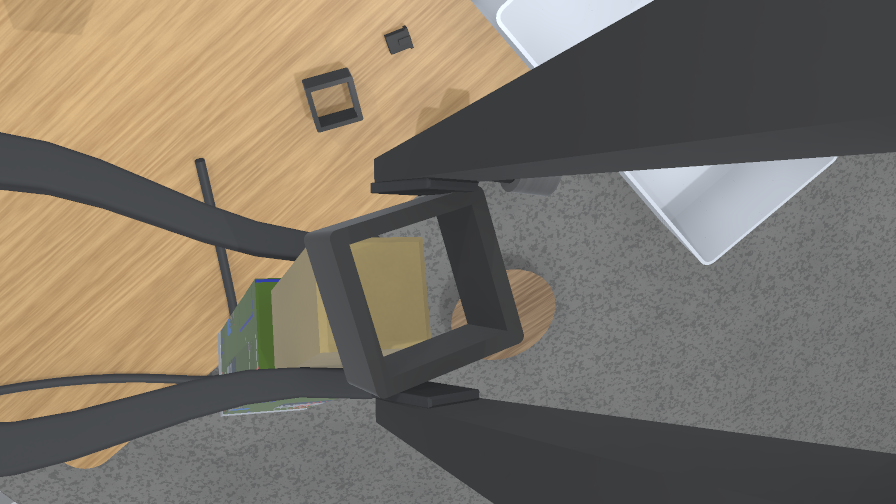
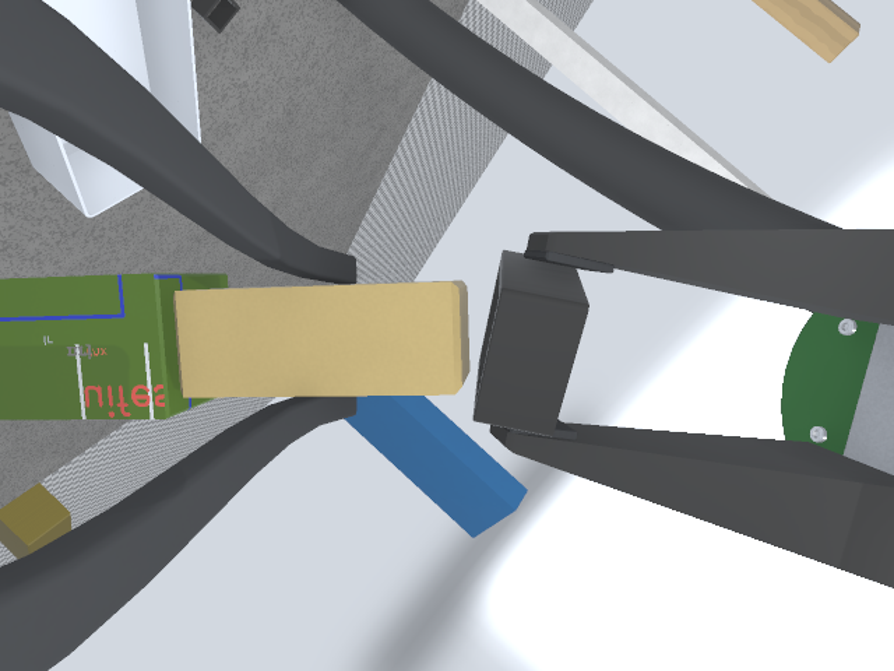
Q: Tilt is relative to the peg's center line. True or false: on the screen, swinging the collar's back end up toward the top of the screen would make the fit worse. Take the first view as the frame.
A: False

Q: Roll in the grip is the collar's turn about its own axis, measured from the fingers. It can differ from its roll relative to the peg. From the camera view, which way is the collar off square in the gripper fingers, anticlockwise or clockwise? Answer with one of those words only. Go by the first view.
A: anticlockwise

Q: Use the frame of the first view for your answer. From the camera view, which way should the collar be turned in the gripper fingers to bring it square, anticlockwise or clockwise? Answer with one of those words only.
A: clockwise

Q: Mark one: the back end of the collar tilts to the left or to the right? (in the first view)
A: right

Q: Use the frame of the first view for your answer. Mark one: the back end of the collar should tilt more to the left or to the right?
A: left

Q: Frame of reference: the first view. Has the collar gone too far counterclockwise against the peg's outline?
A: Yes

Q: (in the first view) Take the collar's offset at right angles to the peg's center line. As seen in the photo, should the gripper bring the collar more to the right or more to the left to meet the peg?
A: It should bring it more to the left.
